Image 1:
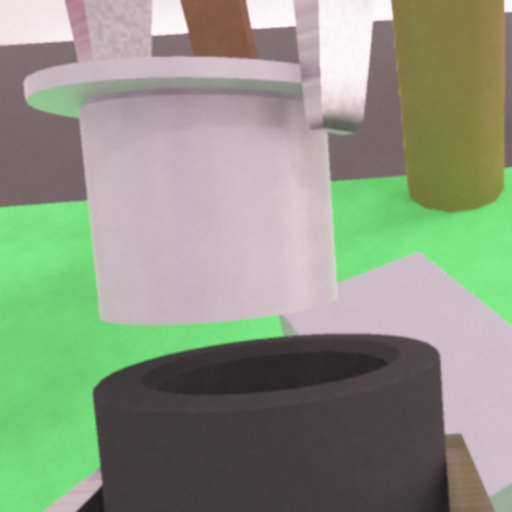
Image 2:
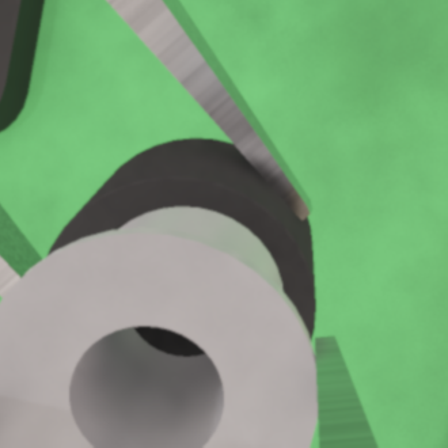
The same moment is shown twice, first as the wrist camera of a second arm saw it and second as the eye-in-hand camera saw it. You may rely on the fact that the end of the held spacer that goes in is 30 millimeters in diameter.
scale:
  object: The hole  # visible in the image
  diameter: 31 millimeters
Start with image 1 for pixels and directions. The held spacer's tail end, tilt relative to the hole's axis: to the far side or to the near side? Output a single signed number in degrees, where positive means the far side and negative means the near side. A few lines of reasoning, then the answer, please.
If it were straight, the held spacer would be seen about 84° from end-on
It's seen about 83° from end-on
Its tail end leans 84 - 83 = 1° to the near side, so its leading end points to the far side
Answer: -1
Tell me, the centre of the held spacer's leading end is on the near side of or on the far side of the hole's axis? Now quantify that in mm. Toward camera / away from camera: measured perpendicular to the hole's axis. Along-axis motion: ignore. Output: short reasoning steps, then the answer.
Image 1: leading end at (224,304), hole at (276,362)
Image 2: leading end at (185,301), hole at (177,311)
Let g be the gap along the axis, d the offset away from image 1's camera, and s the offset to the right in image 1
s ≈ -6.1 mm
In image 1 it looks 8.4 mm out along the axis: 0.98 g + 0.19 d + 0.01 s = 8.4
In image 2 it looks 0.6 mm across the axis (right is positive): 0.97 d - 0.25 s = 0.6
Solving: g = 8.8 mm, d = -1.0 mm
Answer: near side, 1.0 mm
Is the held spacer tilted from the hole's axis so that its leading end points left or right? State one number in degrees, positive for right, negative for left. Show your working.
Leading end at (224,304)
20 mm back along its center line: (212,153)
If it were straight, that would be at (211,154)
The difference has a component of 0.9 px right
At about 8.03 px/mm, that's 0.9 / 8.03 = 0.1 mm
Its tail end leans asin(0.1 / 20) = 0° that way
Answer: 0
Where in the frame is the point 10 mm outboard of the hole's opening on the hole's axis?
(270,290)
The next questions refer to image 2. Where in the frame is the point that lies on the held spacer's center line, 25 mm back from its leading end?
(152,384)
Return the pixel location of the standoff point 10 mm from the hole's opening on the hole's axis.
(167,339)
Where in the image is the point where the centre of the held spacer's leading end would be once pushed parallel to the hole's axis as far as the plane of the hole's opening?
(192,279)
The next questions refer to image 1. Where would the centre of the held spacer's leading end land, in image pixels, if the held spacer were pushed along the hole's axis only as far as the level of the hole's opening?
(230,368)
